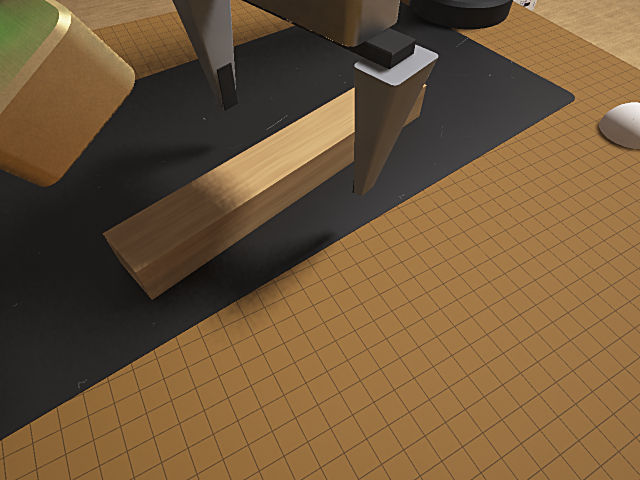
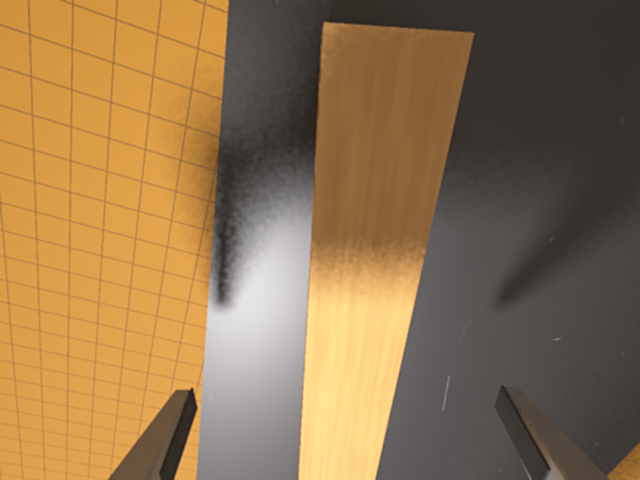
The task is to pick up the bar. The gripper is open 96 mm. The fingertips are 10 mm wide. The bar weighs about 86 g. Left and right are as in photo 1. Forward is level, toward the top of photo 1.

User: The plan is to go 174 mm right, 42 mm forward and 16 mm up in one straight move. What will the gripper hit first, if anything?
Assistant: Nothing
